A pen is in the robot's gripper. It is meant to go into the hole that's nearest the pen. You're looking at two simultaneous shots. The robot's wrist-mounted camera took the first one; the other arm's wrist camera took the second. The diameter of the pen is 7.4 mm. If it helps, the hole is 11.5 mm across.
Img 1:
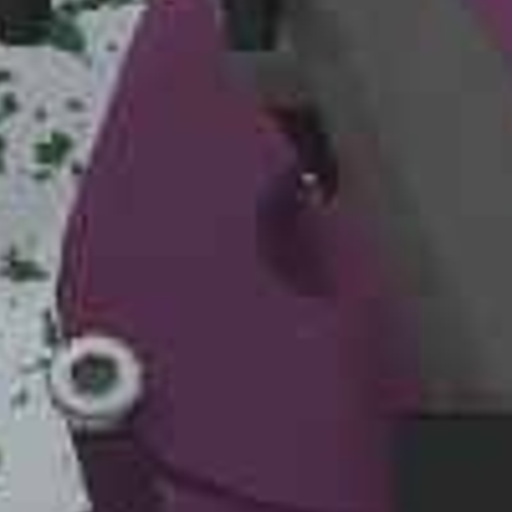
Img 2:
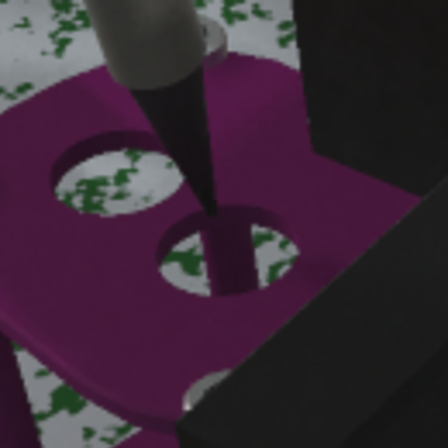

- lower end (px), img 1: x=332, y=193
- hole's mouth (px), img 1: x=342, y=225
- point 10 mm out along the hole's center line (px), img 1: x=338, y=147
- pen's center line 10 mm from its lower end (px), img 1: x=308, y=104
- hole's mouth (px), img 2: x=227, y=249
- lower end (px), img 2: x=212, y=214
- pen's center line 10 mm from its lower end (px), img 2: x=176, y=110
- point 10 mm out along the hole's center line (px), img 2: x=208, y=142
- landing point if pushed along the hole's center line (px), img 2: x=219, y=250
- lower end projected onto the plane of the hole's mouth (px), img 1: x=334, y=220
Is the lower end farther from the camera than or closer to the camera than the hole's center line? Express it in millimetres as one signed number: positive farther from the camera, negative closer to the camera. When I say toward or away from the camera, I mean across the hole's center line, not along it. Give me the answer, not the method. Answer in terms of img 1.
+0.4
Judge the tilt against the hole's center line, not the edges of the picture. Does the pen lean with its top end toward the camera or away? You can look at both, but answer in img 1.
away
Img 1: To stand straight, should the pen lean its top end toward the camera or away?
toward
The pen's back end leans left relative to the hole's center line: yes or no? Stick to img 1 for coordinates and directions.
yes
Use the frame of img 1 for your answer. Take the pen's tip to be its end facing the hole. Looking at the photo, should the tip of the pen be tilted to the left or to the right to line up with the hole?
To the left.
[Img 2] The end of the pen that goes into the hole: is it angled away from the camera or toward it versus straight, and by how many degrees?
Away from the camera, 3°
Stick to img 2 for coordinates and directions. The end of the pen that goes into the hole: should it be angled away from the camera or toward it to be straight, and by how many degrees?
Toward the camera, 3°
